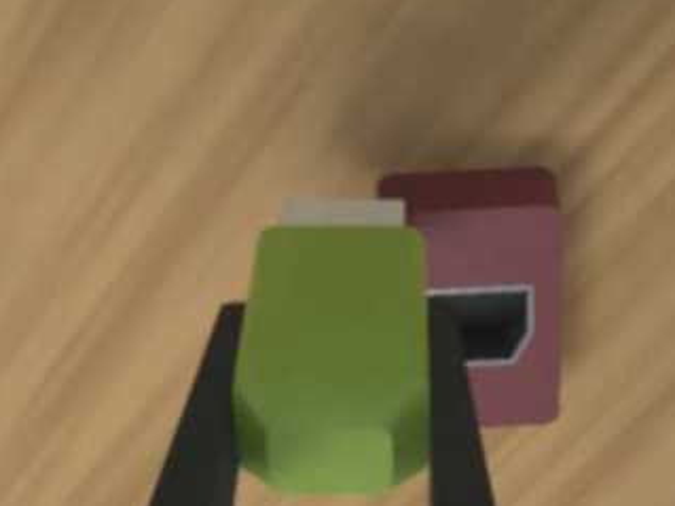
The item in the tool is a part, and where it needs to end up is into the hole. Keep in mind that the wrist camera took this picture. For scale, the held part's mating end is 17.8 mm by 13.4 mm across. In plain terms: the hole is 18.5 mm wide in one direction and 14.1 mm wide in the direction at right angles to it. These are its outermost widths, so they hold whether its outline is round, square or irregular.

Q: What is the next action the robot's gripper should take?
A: Roll the part 3 degrees anticlockwise, as seen from its back end. Shift the part 20 mm to the right and 22 mm further from the camera. Then push it straight in.
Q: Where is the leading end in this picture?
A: (344, 236)
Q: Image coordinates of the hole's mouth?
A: (470, 327)
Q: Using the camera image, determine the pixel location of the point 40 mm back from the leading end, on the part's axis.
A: (333, 414)
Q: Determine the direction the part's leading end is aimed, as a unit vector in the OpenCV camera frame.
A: [0.00, -0.60, 0.80]
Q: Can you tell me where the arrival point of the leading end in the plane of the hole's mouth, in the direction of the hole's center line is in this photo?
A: (345, 217)
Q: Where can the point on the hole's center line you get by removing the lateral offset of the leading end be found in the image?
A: (472, 348)
